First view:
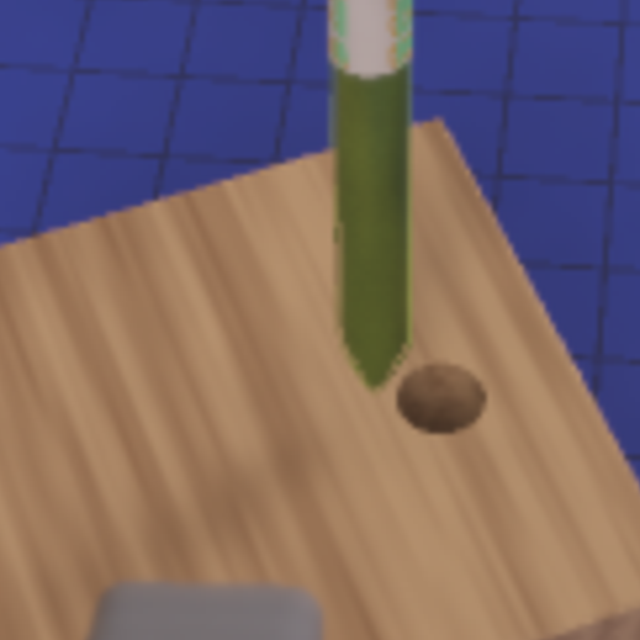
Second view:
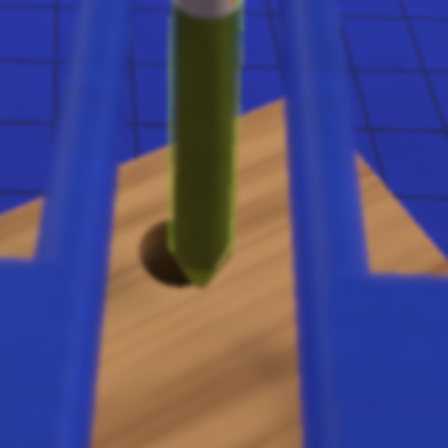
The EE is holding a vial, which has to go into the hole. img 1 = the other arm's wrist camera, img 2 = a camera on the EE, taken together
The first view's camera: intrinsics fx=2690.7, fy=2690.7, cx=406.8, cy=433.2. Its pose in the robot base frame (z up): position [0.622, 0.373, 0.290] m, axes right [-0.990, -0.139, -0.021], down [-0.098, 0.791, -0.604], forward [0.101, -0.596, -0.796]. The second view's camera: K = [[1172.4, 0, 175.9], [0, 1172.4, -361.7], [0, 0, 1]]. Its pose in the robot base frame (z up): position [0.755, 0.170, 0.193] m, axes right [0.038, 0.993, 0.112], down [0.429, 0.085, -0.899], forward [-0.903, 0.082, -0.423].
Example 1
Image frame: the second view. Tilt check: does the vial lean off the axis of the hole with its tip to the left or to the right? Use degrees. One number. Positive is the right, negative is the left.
6

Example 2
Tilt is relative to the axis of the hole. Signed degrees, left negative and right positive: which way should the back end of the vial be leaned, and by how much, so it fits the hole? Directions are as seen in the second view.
+6°

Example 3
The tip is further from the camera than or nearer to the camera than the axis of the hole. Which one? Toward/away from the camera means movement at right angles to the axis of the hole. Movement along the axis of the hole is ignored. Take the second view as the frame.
nearer

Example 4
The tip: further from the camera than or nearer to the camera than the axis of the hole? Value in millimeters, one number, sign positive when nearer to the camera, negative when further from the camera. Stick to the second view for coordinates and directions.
6.3
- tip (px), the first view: [375, 387]
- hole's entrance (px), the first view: [440, 398]
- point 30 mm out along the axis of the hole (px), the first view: [437, 219]
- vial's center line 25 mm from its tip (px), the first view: [373, 219]
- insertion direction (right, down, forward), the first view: [0.02, 0.60, 0.80]
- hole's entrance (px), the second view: [176, 252]
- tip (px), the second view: [200, 281]
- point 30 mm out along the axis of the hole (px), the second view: [203, 86]
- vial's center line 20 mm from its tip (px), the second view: [203, 169]
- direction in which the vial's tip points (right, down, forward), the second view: [-0.01, 0.91, 0.42]
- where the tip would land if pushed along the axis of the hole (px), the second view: [196, 302]
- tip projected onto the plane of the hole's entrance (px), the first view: [376, 409]
